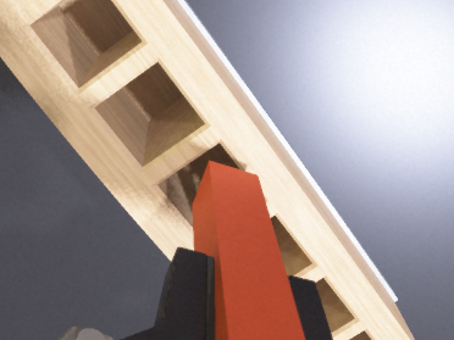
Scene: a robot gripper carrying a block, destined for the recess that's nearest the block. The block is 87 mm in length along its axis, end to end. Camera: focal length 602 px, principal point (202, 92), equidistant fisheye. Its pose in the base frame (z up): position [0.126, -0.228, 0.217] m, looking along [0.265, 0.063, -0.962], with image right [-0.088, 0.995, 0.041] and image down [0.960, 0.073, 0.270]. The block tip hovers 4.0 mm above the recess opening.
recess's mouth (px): (210, 193)
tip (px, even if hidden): (224, 188)
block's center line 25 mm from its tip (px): (231, 230)
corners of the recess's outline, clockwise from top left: (156, 186), (219, 143), (263, 200), (201, 240)
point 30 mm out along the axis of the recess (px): (216, 244)
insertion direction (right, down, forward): [-0.04, -0.27, 0.96]
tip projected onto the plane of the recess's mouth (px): (223, 183)
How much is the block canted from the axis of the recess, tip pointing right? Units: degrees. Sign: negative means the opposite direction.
+1
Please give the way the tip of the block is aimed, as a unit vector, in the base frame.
[0.00, 0.01, -1.00]
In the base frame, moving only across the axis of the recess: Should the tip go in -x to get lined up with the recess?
no
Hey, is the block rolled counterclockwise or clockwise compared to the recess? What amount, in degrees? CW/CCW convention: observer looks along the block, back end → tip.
counterclockwise, 35 degrees
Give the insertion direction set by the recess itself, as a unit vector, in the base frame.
[0.00, 0.00, -1.00]
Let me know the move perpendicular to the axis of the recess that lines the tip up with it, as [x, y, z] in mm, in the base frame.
[3.7, -3.5, 0.0]
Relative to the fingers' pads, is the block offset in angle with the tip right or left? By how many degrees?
right, 1 degree
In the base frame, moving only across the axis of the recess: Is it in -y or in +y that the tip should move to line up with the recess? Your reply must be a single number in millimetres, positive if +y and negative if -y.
-4
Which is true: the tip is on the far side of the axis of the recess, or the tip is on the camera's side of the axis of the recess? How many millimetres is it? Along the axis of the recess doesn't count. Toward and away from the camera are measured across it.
camera's side, 3 mm
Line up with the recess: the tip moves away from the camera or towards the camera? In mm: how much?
away, 3 mm
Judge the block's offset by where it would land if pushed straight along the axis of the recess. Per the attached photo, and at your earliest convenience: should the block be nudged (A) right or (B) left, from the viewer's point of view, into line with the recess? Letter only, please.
B
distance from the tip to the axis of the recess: 5 mm
